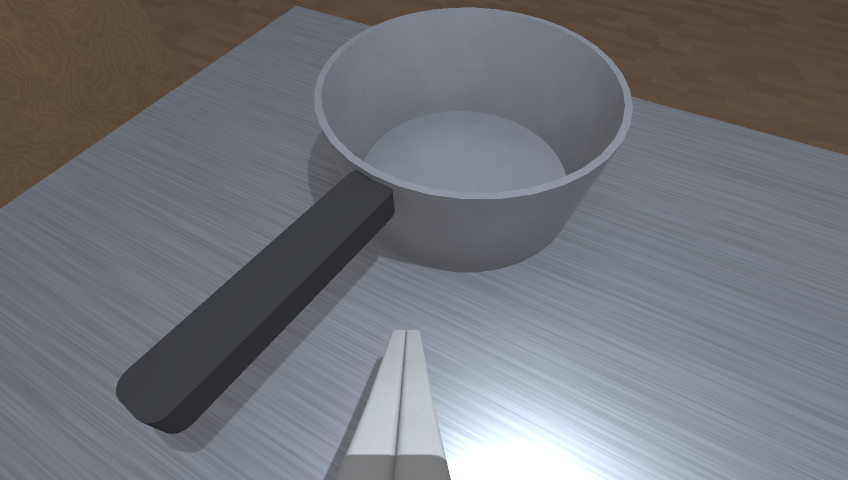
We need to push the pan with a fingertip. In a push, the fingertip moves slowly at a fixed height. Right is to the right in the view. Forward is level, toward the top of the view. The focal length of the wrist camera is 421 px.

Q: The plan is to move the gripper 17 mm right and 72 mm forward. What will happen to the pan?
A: It slides along with almost no turn.

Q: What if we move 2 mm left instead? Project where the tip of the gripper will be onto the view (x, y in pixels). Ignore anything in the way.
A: (400, 335)

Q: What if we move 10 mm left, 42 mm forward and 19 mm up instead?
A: (383, 219)

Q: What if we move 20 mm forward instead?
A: (407, 291)
